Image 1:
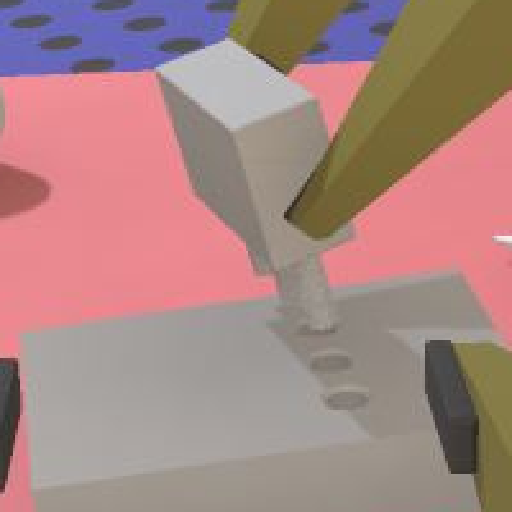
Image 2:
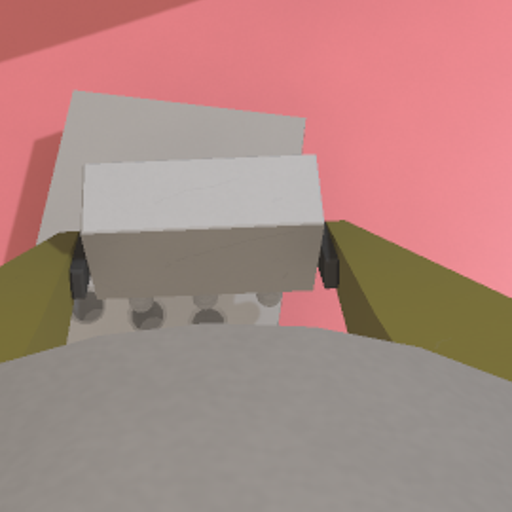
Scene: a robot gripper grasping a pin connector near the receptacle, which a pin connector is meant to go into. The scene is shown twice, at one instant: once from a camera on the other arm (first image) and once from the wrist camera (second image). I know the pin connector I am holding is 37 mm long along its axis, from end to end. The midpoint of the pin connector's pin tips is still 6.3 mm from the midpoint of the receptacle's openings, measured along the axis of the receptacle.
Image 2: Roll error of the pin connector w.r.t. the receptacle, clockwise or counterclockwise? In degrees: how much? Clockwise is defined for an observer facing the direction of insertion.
counterclockwise, 12°

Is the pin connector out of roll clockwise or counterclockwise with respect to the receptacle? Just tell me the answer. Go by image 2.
counterclockwise

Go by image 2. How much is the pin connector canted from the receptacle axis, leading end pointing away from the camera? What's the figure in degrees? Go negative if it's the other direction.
-10

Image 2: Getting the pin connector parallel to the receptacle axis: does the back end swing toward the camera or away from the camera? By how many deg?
toward, 10°

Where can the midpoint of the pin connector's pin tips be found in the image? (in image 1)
[295, 294]

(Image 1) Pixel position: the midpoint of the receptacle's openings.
[330, 360]

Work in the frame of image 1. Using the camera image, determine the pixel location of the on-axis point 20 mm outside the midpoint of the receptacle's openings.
[321, 239]

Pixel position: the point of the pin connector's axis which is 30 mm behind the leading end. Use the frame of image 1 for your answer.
[242, 120]

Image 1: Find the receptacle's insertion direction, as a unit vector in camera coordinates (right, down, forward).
[0.10, 0.90, 0.43]

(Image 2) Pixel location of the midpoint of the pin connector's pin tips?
[205, 298]

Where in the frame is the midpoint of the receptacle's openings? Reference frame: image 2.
[147, 314]

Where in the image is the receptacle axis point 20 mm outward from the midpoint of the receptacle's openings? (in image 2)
[134, 284]

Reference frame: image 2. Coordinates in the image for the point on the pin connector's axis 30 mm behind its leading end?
[201, 214]

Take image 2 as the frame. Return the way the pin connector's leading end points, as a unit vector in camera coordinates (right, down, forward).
[0.03, 0.53, 0.84]

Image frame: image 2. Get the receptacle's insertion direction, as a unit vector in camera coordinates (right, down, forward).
[0.06, 0.37, 0.93]

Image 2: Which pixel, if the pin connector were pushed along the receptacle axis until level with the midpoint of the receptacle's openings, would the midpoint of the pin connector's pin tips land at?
[206, 307]

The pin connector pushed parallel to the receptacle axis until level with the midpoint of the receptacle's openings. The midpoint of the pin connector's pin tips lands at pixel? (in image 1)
[298, 330]

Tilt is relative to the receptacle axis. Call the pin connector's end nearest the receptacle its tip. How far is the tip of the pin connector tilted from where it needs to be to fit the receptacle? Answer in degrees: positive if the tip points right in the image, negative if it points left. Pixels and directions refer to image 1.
+10°

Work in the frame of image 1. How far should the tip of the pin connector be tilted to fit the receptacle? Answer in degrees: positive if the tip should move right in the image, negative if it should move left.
-10°
